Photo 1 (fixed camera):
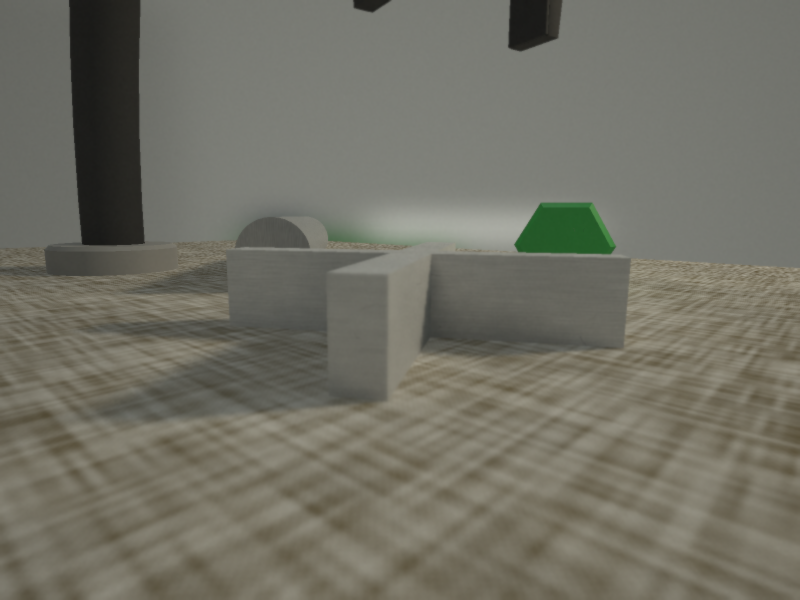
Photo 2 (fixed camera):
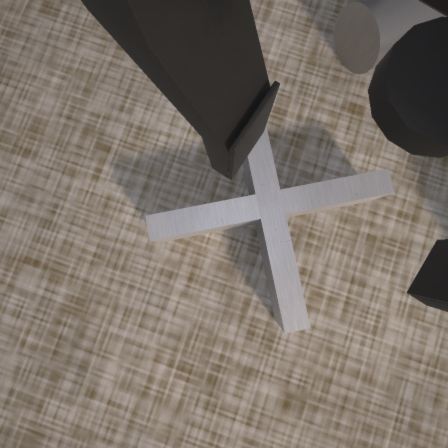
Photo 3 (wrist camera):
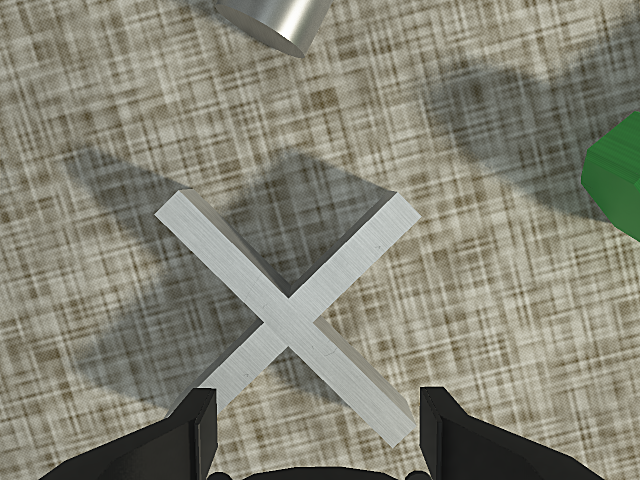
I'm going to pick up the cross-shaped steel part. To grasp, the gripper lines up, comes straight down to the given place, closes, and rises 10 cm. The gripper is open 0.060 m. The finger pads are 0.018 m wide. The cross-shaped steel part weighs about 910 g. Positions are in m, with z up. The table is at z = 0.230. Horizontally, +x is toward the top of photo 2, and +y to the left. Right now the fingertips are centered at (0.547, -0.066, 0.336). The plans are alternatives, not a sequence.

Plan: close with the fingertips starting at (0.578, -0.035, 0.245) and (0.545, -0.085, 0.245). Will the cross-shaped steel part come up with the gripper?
Yes

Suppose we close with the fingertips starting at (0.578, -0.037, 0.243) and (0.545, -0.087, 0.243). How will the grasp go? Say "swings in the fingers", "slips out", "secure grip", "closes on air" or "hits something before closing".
secure grip

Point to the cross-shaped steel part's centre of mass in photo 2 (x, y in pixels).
(266, 208)

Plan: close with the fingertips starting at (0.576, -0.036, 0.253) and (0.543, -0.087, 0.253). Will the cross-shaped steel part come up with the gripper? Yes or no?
Yes

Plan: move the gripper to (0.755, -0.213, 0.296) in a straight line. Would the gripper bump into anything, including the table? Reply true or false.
false

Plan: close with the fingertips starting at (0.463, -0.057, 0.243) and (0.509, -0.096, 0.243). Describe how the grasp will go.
It slips out as the fingers close.
